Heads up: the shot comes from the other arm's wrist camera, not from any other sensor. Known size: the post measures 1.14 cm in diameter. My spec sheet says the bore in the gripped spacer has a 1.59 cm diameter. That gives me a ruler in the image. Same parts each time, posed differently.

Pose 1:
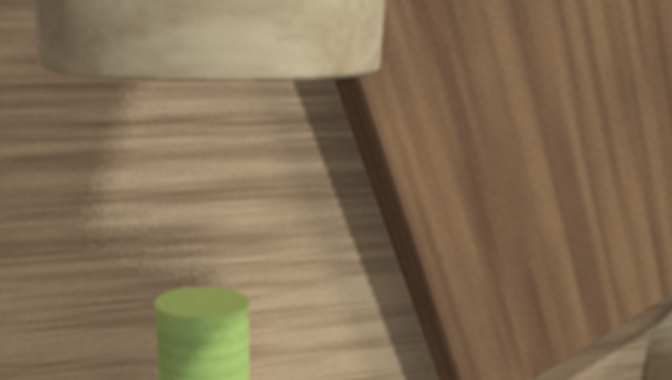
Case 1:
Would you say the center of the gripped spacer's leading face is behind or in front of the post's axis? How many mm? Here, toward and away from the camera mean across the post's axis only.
In front, 5.6 mm

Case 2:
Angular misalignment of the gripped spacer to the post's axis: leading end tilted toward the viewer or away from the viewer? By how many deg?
0°

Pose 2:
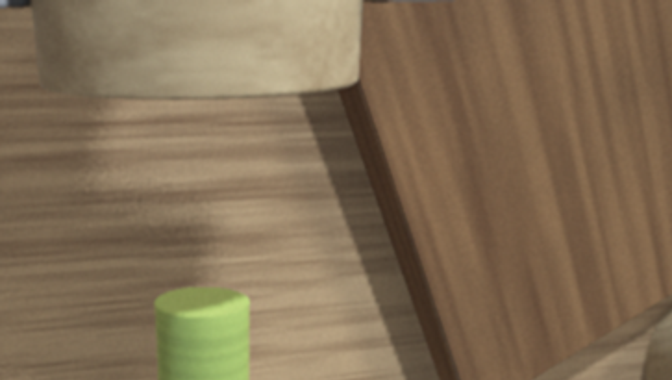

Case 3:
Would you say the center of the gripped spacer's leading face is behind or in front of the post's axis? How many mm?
0.0 mm

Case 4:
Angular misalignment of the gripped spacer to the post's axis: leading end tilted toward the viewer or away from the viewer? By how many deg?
0°

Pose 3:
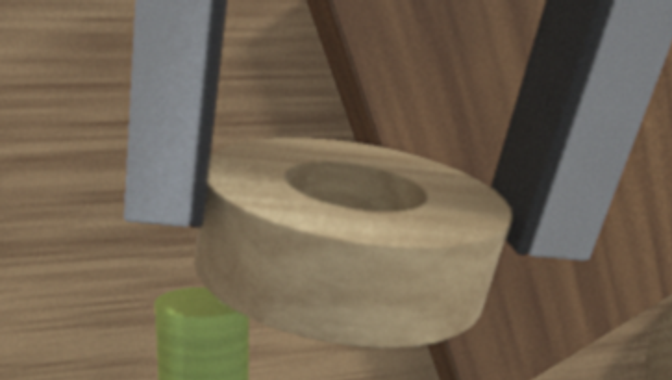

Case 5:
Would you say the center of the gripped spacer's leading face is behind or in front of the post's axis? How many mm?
0.0 mm

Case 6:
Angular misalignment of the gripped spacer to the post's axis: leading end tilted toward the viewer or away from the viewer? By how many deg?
Away, 7°

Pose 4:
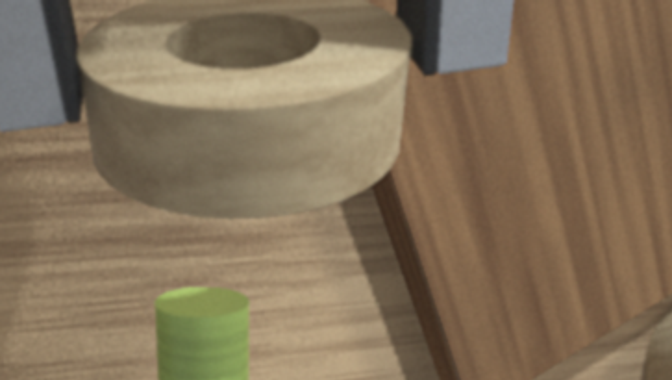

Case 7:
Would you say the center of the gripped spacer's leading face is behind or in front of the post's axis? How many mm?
Behind, 0.2 mm

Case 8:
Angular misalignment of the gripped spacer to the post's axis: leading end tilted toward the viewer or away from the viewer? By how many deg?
Away, 16°

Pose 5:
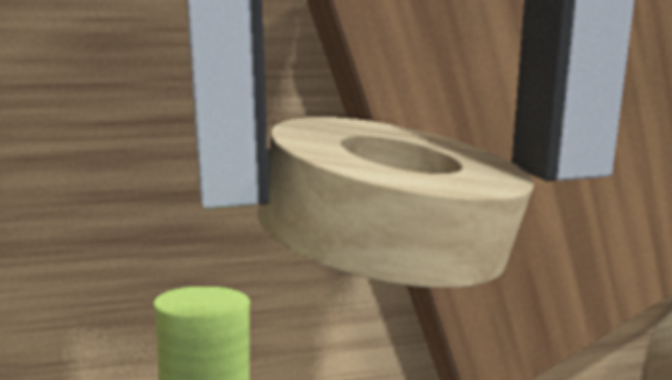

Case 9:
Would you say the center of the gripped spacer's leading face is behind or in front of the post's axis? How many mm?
Behind, 19.2 mm

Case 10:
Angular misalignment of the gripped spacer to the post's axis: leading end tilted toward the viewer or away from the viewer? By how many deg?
Away, 4°

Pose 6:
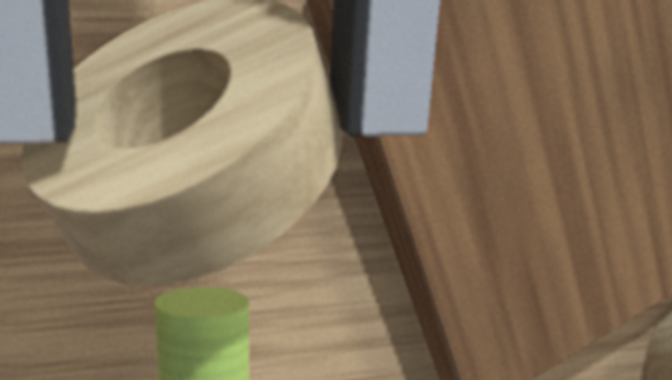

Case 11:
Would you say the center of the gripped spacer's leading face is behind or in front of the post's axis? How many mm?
Behind, 2.7 mm

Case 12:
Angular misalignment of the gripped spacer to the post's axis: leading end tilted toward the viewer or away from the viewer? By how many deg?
Away, 26°

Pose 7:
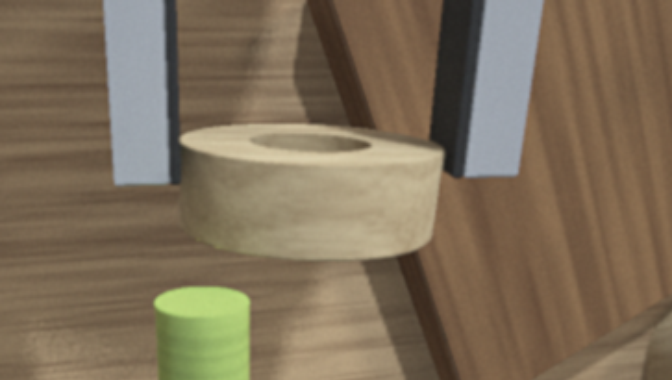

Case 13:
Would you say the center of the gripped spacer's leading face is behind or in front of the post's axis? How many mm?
Behind, 18.0 mm

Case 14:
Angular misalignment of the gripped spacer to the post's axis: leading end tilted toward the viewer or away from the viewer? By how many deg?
0°

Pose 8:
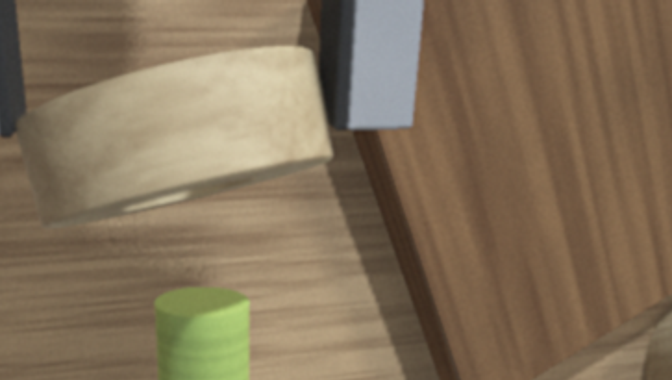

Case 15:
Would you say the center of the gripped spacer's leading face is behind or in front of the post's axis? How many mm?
Behind, 0.5 mm

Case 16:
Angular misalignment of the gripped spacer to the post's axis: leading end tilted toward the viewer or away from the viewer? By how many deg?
Toward, 14°
